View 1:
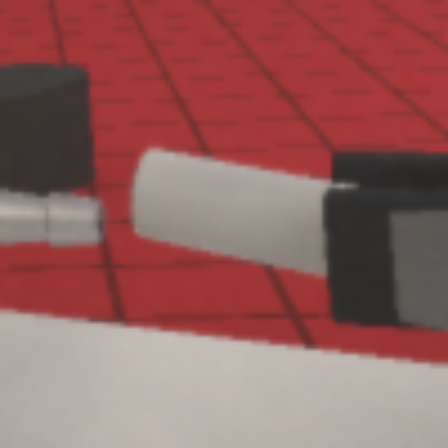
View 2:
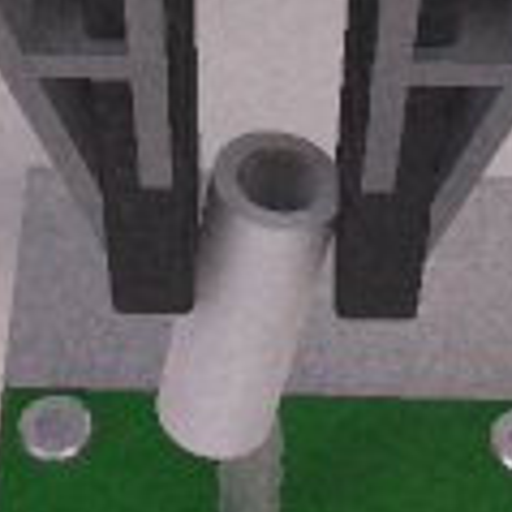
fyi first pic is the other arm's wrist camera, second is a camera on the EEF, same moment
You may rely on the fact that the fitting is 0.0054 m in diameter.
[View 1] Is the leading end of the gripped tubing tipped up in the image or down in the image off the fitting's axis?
Up
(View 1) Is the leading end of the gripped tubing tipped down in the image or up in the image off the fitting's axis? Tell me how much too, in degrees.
9 degrees up
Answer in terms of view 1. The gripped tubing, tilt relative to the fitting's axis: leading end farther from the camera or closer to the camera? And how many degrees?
8 degrees farther
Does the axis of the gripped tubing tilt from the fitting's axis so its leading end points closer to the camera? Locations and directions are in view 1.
No
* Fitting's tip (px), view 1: [101, 221]
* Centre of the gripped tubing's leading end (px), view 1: [144, 192]
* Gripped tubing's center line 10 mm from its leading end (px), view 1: [239, 211]
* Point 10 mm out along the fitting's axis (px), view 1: [198, 225]
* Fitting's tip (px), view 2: [250, 412]
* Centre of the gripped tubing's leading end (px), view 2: [214, 411]
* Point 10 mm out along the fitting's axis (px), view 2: [251, 346]
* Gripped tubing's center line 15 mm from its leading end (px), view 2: [248, 288]
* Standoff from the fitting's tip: 4.2 mm
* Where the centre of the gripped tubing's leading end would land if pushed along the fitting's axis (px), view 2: [214, 438]
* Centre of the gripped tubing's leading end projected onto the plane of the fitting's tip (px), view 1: [104, 190]
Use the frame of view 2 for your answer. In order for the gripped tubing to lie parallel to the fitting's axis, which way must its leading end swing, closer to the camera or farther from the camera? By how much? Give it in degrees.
6 degrees farther
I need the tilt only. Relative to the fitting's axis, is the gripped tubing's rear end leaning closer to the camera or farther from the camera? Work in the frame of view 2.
Farther
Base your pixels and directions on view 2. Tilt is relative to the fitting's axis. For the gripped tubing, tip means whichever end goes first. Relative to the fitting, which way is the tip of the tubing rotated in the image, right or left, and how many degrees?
Left, 10 degrees
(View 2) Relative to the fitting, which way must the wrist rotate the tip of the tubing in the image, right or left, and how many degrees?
Right, 10 degrees
